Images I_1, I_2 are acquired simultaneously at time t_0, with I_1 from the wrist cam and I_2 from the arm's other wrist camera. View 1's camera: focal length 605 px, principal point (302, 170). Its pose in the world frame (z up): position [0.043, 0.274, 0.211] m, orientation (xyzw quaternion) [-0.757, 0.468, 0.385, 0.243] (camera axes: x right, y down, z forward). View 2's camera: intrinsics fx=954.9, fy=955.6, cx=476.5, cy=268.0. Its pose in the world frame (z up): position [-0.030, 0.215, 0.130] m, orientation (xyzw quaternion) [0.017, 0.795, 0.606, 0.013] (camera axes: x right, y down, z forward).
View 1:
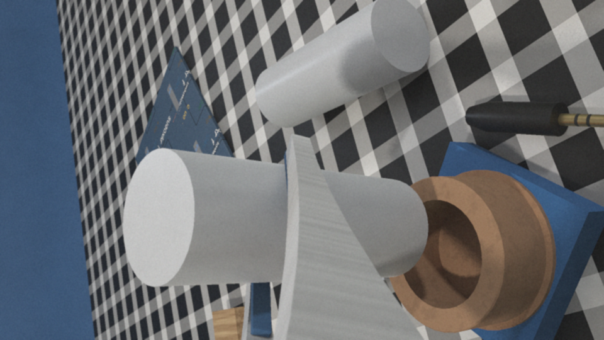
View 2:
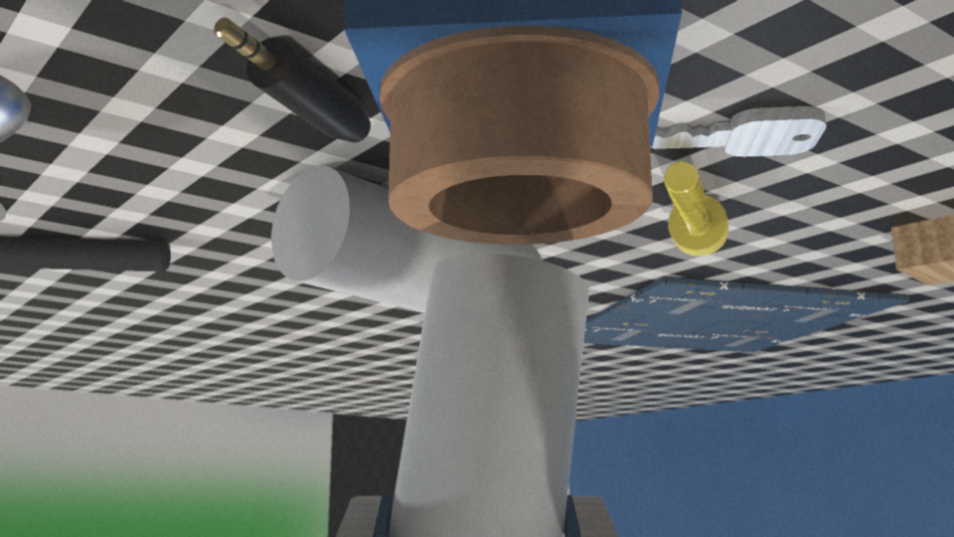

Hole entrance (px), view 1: (437, 253)
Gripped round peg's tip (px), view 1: (387, 227)
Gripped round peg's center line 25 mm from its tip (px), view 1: (328, 224)
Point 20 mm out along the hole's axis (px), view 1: (386, 259)
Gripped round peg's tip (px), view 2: (510, 282)
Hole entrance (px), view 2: (520, 207)
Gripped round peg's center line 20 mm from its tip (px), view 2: (495, 390)
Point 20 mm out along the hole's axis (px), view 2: (521, 321)
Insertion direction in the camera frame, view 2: [0.00, -0.96, 0.26]
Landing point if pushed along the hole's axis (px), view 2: (509, 229)
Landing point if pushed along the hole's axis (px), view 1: (411, 226)
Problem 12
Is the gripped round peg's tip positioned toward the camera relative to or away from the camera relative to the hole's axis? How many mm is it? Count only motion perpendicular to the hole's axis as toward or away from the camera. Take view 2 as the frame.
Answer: 12 mm away
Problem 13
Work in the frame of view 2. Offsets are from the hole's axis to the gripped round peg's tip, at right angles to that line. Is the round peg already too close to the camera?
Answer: No
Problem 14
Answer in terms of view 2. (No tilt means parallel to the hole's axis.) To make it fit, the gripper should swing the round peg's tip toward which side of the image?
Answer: Left
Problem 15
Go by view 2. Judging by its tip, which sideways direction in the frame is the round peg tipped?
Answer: Right
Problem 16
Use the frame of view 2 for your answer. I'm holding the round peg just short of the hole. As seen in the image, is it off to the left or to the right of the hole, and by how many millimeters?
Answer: To the left, 2 mm
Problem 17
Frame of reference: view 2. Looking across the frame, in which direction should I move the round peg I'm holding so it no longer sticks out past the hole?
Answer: To the right.
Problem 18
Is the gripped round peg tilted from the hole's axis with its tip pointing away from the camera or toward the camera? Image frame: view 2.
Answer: Away
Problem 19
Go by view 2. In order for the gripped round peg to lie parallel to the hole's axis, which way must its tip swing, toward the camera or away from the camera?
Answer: Toward
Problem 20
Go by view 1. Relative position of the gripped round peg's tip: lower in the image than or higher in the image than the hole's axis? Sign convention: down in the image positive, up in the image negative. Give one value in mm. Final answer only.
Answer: -9
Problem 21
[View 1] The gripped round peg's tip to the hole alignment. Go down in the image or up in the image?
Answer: Down
